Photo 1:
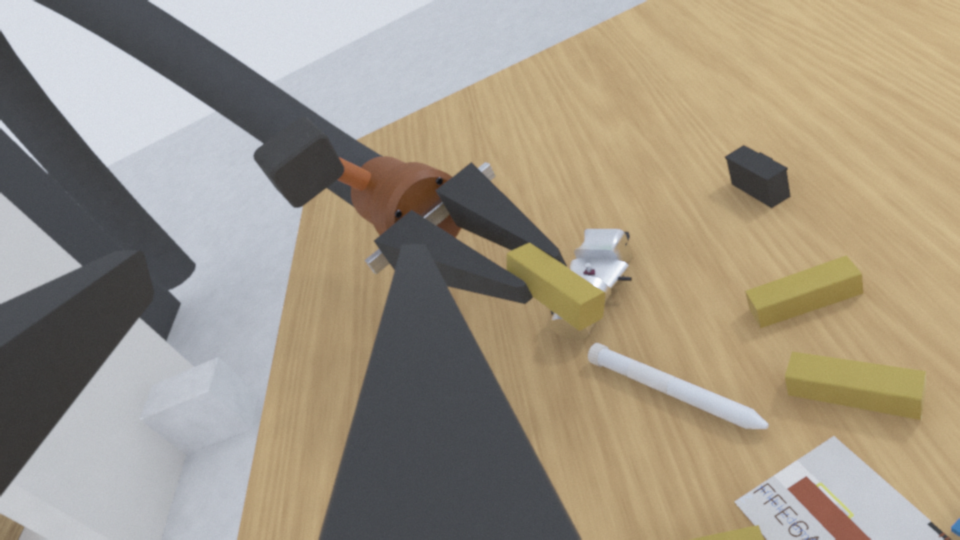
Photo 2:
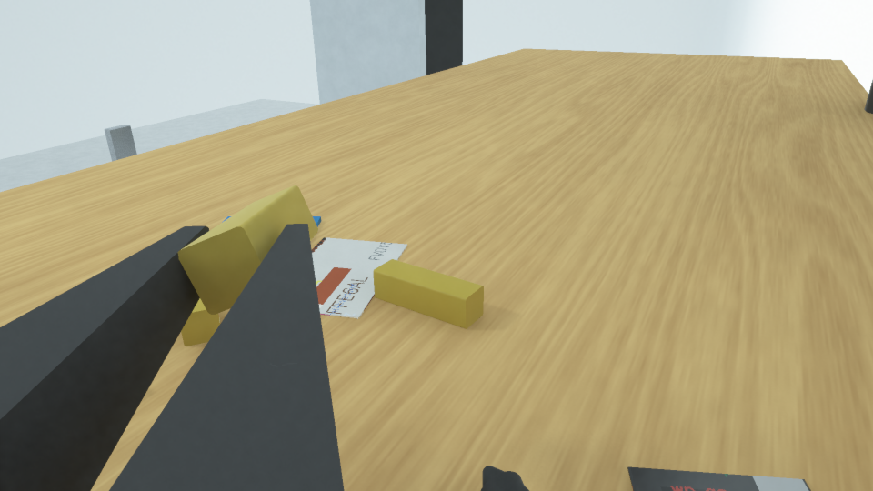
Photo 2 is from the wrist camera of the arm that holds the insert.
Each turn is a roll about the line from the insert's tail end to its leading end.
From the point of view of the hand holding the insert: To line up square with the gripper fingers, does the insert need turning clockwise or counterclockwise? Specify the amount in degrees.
Clockwise, 21°

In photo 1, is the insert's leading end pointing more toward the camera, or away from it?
Toward
